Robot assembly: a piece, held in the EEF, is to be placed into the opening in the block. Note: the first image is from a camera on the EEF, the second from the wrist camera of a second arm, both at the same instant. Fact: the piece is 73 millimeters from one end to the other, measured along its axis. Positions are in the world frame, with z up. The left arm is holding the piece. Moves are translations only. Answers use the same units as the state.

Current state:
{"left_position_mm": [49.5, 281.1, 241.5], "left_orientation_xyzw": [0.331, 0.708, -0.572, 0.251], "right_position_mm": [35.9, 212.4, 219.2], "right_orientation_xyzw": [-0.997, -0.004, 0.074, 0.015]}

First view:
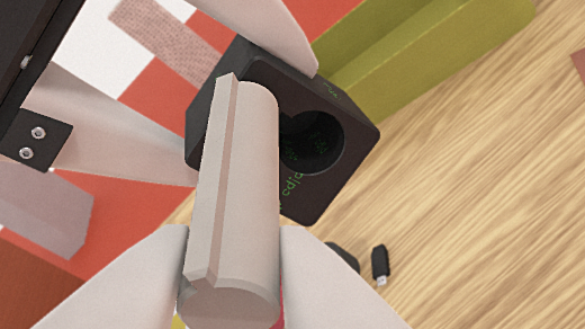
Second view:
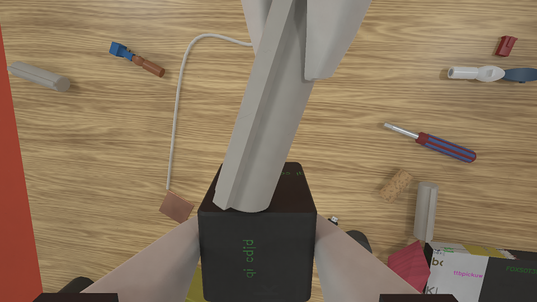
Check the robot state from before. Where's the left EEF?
[49.5, 281.1, 241.5]
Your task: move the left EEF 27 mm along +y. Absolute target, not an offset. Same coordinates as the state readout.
[49.5, 308.1, 241.5]
